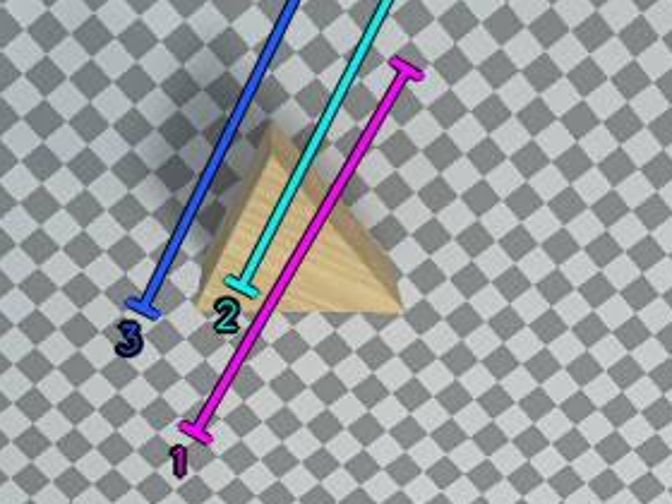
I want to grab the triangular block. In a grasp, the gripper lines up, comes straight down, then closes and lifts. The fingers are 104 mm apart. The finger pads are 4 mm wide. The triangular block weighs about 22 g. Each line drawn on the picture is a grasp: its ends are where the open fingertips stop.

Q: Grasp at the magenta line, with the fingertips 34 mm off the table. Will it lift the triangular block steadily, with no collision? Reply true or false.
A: true
